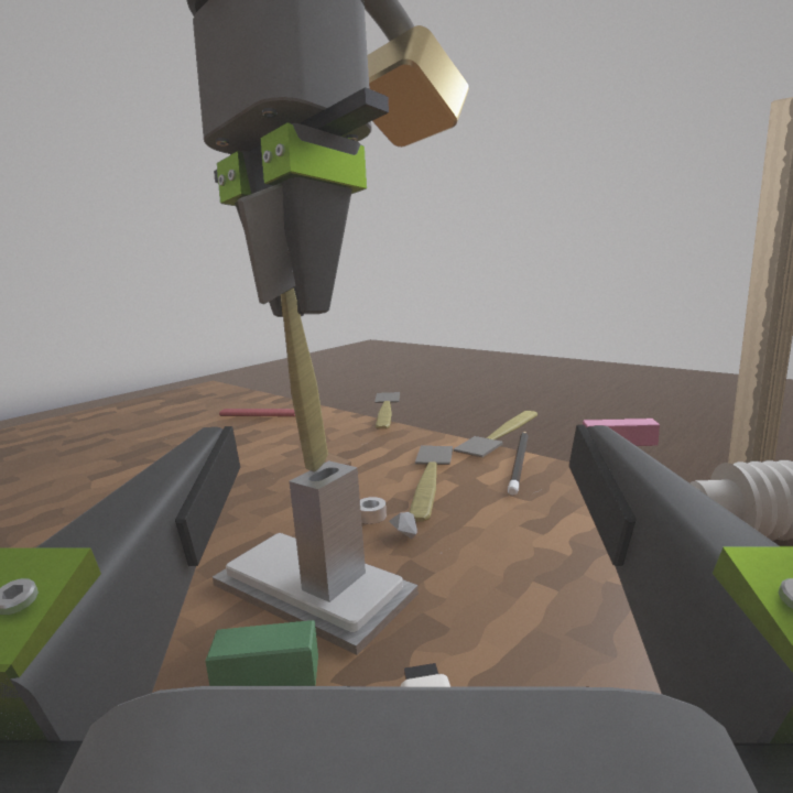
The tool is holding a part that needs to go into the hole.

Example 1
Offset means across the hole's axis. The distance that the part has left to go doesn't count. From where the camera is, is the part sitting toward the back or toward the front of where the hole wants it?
back
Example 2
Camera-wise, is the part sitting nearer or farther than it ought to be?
farther
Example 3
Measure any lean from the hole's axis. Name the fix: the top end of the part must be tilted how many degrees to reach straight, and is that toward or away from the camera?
21 degrees away from the camera
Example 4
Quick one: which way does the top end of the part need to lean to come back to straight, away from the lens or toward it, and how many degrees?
Away from the lens, 21°
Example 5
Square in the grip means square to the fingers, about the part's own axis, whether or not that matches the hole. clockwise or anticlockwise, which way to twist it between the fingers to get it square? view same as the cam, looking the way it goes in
clockwise
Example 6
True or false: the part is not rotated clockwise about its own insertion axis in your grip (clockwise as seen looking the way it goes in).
True
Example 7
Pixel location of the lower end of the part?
(317, 466)
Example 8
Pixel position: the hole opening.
(324, 474)
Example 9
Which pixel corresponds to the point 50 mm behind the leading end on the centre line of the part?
(303, 386)
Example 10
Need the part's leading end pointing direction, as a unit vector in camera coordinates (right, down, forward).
[0.04, 0.81, 0.59]
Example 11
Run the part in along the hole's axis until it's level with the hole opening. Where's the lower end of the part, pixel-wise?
(318, 468)
